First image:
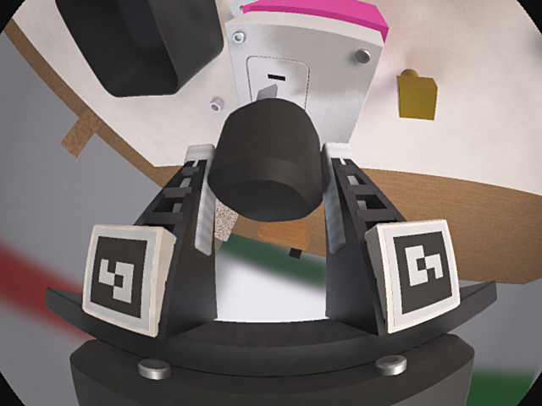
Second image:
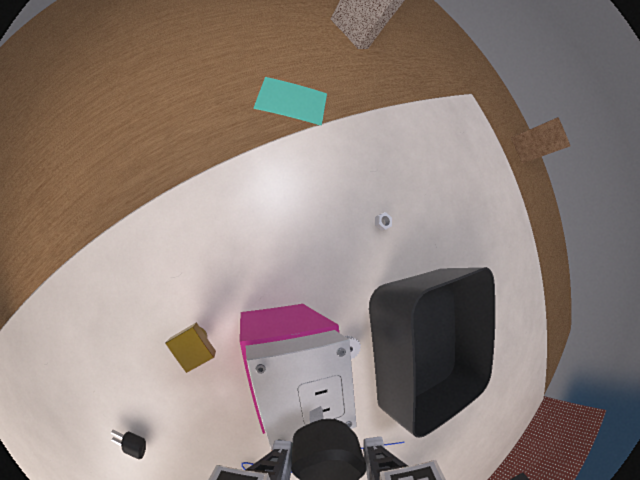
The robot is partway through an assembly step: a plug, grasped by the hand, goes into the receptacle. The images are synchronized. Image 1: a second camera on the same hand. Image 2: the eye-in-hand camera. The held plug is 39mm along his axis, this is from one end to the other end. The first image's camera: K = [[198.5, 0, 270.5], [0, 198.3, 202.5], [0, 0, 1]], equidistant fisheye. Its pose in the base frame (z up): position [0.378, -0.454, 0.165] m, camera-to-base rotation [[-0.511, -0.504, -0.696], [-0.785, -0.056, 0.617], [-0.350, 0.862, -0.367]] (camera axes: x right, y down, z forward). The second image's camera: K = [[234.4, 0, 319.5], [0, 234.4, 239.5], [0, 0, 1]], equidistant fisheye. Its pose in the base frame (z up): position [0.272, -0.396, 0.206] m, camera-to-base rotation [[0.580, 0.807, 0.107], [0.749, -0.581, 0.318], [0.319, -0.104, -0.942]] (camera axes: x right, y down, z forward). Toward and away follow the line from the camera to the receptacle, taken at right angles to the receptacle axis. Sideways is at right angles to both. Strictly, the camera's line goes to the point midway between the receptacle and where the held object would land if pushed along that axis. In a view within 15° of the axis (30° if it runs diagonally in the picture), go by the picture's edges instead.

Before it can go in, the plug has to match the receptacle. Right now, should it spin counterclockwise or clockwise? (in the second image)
clockwise
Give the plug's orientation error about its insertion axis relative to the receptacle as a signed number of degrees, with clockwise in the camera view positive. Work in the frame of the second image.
-26°
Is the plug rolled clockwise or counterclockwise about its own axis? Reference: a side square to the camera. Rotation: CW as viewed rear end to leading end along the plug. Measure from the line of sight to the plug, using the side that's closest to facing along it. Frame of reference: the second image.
Counterclockwise
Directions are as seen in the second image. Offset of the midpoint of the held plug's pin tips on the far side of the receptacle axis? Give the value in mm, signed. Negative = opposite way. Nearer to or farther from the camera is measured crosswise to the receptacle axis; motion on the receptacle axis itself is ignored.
1.1
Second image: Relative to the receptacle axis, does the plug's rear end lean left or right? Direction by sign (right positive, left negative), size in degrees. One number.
-15
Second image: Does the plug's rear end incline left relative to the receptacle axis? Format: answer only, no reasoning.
Yes
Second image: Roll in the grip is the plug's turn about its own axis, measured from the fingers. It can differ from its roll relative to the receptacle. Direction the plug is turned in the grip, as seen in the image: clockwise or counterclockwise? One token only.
counterclockwise
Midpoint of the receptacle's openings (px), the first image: [276, 91]
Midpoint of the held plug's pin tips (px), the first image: [277, 102]
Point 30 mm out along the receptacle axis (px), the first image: [243, 145]
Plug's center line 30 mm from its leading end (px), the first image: [268, 173]
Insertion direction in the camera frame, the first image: [0.35, -0.86, 0.37]
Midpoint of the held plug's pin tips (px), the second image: [322, 416]
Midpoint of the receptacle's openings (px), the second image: [322, 401]
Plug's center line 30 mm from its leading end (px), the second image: [328, 460]
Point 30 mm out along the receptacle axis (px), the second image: [346, 434]
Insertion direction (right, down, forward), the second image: [-0.32, 0.10, 0.94]
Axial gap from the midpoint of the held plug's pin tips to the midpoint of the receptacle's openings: 9.9 mm
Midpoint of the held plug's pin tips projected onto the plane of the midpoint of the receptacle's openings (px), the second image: [316, 406]
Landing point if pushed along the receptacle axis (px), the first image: [285, 87]
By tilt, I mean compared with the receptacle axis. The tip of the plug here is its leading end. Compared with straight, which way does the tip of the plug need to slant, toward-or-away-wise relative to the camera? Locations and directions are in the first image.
Toward the camera
